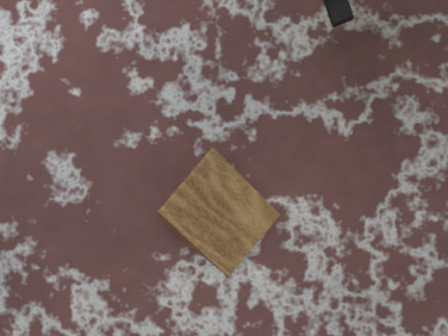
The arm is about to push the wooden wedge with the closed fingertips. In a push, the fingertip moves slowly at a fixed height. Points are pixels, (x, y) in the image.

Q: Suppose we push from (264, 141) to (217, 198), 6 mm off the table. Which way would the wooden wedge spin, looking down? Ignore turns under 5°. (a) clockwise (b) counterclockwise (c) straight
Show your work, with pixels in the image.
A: In the image, it goes mostly down.
The center of mass is at (210, 206).
The push's line passes through the center of mass.
Pushing down, through the center of mass, slides it with almost no turn.
Answer: c
